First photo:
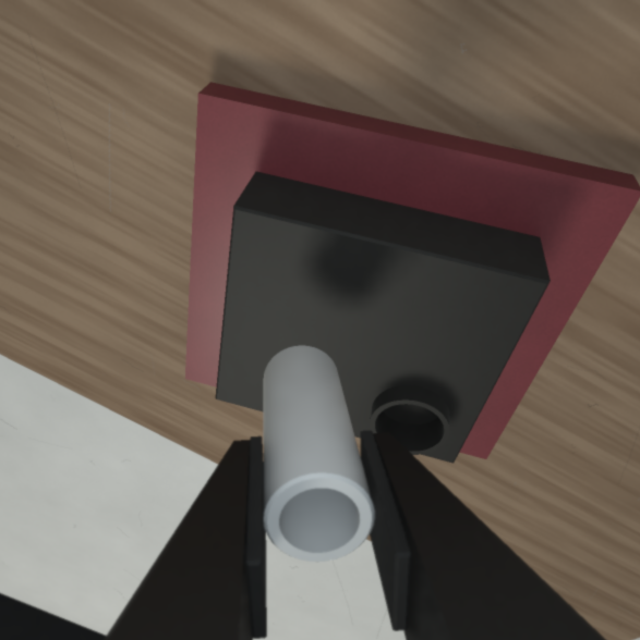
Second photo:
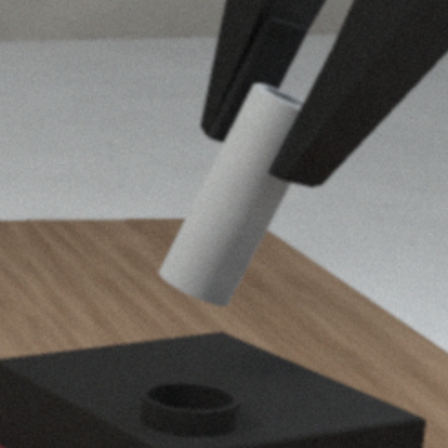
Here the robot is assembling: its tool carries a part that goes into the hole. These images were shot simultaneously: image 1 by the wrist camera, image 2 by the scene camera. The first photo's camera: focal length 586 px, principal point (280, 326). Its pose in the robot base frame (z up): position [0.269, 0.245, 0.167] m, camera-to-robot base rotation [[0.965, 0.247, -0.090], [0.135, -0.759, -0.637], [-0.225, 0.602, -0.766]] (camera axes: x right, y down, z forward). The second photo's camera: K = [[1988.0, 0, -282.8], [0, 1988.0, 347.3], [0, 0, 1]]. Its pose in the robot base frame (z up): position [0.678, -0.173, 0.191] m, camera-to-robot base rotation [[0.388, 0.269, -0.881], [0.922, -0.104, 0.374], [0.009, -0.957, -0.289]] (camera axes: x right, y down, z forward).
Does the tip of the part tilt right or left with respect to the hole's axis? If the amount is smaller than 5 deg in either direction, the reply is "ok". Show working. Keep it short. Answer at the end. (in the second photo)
Tip at (193, 288)
50 mm back along its center line: (282, 114)
If it were straight, that would be at (208, 98)
The difference has a component of 75.0 px right
At about 4.07 px/mm, that's 75.0 / 4.07 = 18.4 mm
Its tail end leans asin(18.4 / 50) = 22° that way, so its tip points left
So: Left
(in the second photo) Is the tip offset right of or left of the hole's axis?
Left
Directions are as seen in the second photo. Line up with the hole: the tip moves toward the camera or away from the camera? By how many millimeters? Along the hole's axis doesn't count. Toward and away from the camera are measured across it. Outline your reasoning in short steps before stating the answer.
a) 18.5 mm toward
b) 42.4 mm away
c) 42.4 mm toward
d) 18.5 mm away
The second photo: tip at (193, 288), hole at (190, 396)
The first photo: tip at (300, 379), hole at (409, 428)
Let g be the gap along the axis, d the offset away from the second photo's camera, and s the offset to the right in the second photo
s ≈ -1.3 mm
In the second photo it looks 28.4 mm out along the axis: 0.95 g + 0.3 d = 28.4
In the first photo it looks -9.4 mm out along the axis: 0.73 g - 0.52 d - 0.44 s = -9.4
Solving: g = 16.5 mm, d = 42.4 mm
So: c
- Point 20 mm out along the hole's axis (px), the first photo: (404, 481)
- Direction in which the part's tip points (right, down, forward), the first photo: [-0.03, -0.38, 0.93]
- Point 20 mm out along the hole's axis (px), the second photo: (196, 317)
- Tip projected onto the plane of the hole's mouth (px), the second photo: (188, 348)
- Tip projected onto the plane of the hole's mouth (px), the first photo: (312, 340)
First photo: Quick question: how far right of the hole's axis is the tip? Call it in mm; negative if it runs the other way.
-31.9
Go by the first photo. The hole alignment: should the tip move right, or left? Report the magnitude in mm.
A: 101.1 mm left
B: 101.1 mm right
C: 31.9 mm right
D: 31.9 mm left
C
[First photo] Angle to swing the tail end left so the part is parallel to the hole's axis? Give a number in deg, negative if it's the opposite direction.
13
